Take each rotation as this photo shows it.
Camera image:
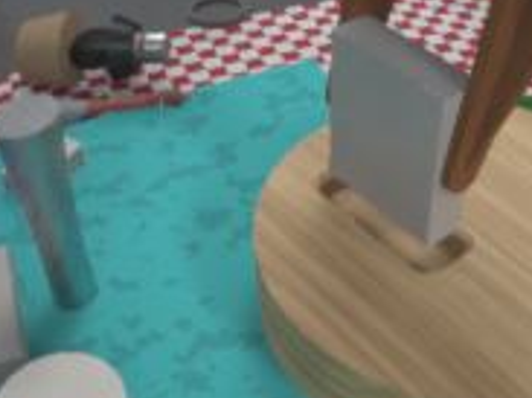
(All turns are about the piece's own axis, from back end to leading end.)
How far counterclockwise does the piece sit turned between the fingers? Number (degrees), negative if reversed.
0
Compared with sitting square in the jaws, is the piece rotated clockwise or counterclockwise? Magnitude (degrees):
0°
